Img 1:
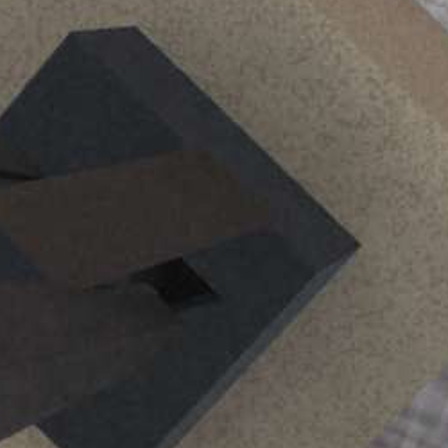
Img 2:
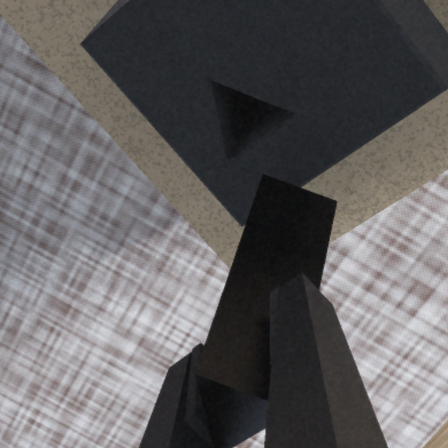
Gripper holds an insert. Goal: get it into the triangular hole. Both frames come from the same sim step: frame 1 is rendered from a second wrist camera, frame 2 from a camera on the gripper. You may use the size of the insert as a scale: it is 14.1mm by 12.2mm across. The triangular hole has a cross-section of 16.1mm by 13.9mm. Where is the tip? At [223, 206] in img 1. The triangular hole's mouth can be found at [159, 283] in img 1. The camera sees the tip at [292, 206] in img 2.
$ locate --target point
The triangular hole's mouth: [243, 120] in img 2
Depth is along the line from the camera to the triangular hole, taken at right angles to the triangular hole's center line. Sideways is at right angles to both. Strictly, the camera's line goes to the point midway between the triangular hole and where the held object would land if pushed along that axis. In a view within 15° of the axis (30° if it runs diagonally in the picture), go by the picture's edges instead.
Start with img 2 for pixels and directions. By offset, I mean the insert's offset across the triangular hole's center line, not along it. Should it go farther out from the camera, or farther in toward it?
Farther in toward the camera, 9.1 mm.

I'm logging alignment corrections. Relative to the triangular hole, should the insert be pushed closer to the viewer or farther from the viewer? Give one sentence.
It should be pushed closer to the viewer.

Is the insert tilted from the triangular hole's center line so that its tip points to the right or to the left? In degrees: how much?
1° left
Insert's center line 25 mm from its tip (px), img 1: [146, 229]
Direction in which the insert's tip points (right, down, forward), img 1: [0.22, -0.14, 0.97]
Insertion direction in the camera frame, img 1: [0.20, -0.16, 0.97]
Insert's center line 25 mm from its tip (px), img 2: [273, 276]
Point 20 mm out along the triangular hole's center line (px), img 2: [220, 169]
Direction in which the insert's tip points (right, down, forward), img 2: [0.22, -0.54, 0.81]
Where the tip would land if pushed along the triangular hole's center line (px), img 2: [297, 189]
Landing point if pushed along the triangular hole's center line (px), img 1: [239, 200]

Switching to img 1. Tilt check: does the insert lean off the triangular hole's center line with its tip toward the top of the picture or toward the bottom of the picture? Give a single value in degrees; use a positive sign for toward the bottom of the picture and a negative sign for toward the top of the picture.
2

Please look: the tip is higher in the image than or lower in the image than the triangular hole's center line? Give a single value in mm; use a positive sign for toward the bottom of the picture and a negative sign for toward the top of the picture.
-5.8
